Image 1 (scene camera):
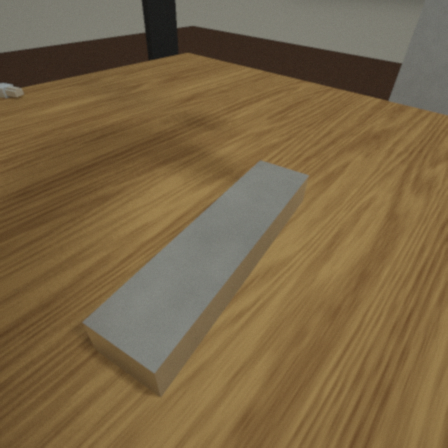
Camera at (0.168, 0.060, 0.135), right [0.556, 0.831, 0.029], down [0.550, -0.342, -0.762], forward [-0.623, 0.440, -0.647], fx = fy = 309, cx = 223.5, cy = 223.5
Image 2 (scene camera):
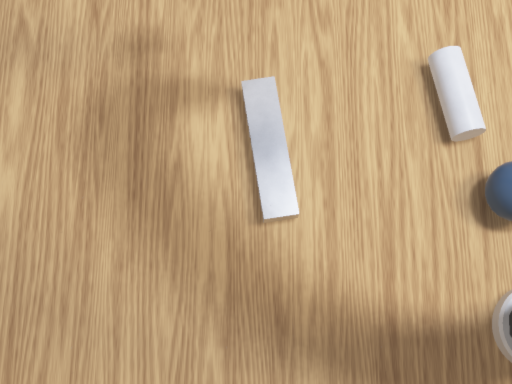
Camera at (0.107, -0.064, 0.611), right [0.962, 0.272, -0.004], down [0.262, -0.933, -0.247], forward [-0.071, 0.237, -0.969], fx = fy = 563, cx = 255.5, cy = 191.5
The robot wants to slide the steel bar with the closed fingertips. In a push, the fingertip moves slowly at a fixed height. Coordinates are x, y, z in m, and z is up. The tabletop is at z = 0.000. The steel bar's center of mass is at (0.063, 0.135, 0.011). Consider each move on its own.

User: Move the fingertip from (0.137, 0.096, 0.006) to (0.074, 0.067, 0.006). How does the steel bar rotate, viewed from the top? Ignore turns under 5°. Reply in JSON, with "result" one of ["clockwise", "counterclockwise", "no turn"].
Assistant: {"result": "clockwise"}

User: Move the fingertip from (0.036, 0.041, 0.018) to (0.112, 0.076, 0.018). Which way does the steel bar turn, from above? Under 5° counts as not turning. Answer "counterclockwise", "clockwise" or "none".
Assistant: counterclockwise
